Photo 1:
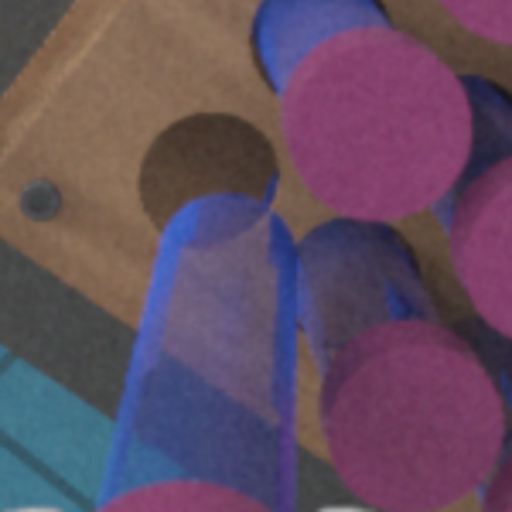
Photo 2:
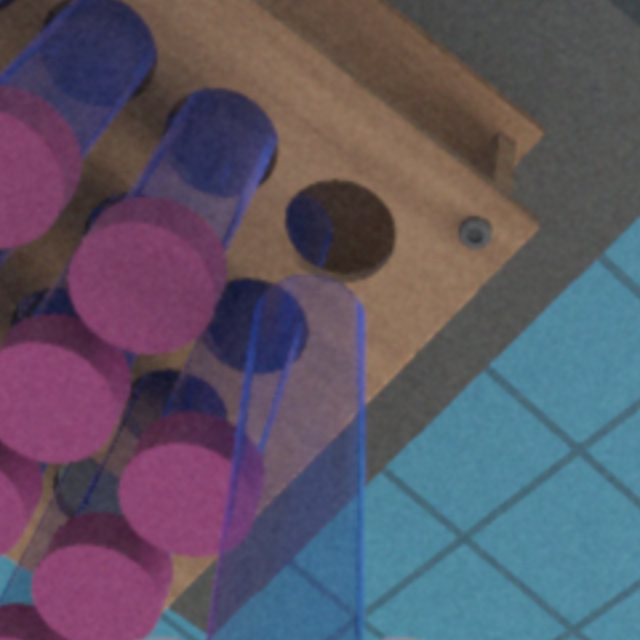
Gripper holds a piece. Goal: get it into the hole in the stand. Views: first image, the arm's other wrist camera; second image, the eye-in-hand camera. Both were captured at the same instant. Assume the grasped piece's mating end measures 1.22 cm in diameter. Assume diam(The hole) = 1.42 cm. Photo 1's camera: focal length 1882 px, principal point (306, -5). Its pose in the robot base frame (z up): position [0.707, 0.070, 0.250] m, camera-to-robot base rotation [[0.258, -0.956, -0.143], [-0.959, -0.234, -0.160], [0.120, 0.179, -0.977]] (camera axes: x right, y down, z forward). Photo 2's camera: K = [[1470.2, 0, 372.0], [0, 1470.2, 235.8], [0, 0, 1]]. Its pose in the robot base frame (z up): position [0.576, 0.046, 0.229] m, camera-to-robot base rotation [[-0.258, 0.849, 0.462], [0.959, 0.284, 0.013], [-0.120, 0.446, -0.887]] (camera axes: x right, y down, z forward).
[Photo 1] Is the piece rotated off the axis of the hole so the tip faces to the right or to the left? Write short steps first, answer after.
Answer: Tip at (228, 257)
30 mm back along its center line: (211, 393)
If it were straight, that would be at (261, 388)
The difference has a component of 49.7 px to the left
At about 14.01 px/mm, that's 49.7 / 14.01 = 3.5 mm
Its tail end leans asin(3.5 / 30) = 7° that way, so its tip points to the right
=> right
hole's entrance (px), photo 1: (210, 181)
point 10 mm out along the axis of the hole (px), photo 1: (218, 211)
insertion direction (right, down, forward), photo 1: [-0.12, -0.18, 0.98]
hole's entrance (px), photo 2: (338, 232)
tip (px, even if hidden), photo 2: (309, 319)
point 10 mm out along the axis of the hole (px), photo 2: (326, 270)
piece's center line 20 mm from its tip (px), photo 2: (302, 421)
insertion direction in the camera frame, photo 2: [0.12, -0.45, 0.89]
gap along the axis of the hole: 22.3 mm
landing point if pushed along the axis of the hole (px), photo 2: (338, 228)
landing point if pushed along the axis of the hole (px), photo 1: (210, 186)
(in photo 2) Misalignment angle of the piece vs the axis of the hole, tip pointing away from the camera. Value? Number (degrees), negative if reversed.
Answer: 2
